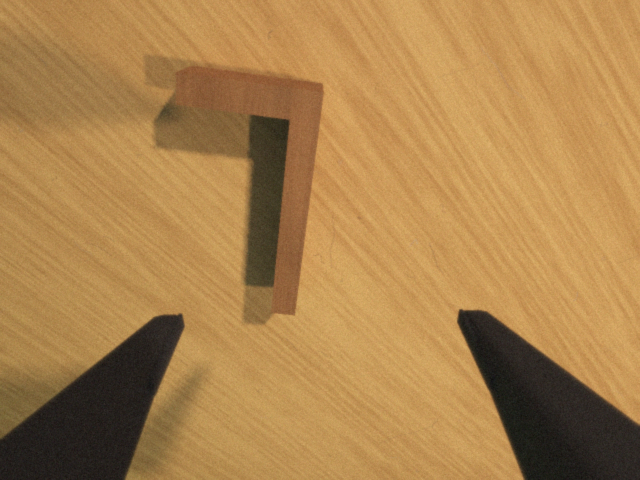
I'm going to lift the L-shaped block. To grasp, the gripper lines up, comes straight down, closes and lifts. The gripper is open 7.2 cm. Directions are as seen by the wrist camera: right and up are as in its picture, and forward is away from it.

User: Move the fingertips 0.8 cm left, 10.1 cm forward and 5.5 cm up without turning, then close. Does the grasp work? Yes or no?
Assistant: No
